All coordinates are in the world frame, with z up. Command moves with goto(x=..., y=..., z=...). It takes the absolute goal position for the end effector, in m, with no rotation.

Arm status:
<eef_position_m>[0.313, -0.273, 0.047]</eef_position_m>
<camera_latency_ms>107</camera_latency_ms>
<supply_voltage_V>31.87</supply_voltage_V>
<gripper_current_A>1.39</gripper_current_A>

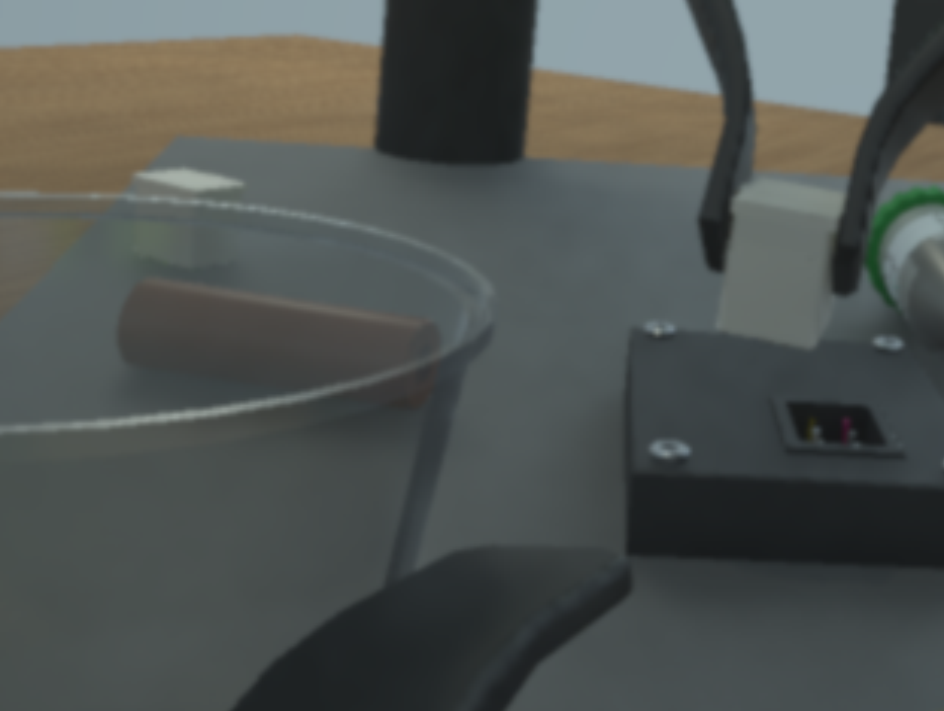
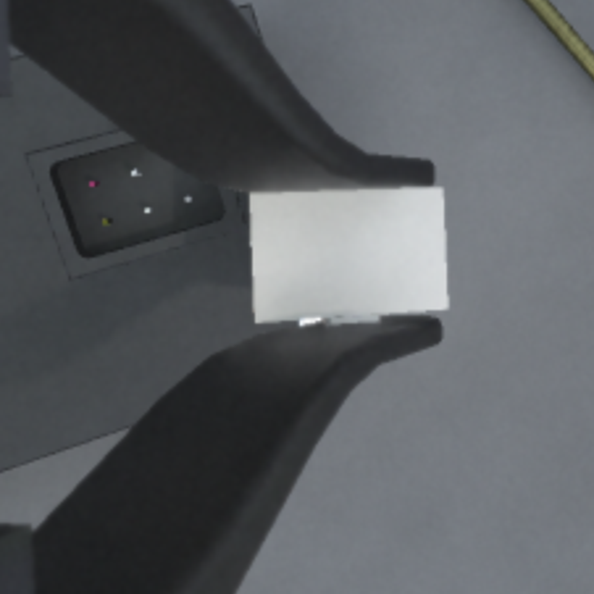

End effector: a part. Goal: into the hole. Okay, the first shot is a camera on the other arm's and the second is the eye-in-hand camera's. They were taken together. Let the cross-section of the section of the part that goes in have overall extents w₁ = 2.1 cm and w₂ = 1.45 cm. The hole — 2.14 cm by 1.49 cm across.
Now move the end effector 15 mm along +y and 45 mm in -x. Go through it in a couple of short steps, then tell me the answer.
Now at [0.313, -0.273, 0.047]
Move by [-0.045, 0.015, 0.000]
x: 0.313 - 0.045 = 0.268
y: -0.273 + 0.015 = -0.258
z: 0.047 + 0.000 = 0.047
Answer: goto(x=0.268, y=-0.258, z=0.047)
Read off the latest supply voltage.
31.87 V
